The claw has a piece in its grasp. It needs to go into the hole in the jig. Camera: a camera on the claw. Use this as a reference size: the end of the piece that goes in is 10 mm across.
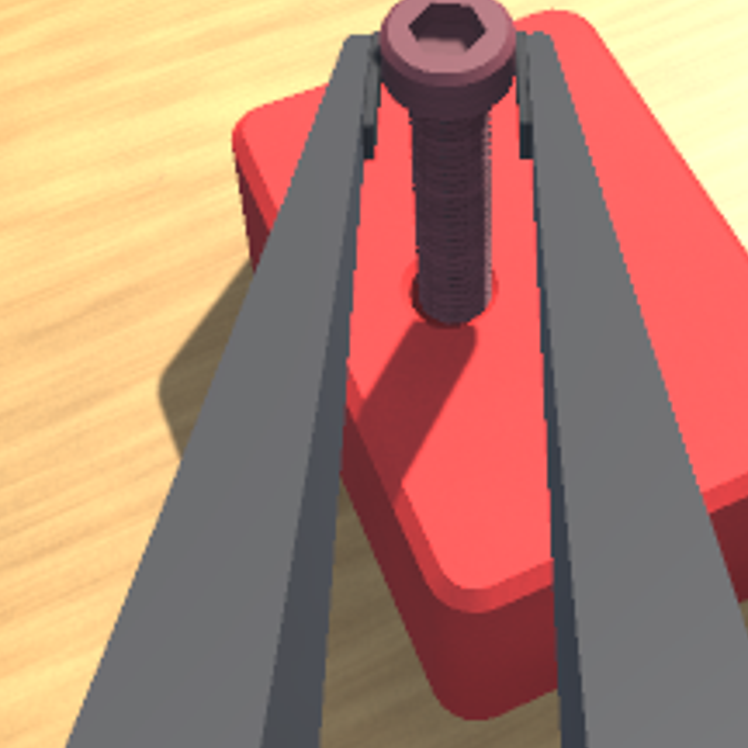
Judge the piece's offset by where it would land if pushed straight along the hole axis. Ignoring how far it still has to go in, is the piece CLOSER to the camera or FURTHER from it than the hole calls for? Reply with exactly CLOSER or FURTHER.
CLOSER
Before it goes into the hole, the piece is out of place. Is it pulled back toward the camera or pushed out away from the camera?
Pulled back
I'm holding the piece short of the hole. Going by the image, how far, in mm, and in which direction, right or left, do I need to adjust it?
1 mm, left
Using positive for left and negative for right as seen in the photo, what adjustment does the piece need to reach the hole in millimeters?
+1 mm
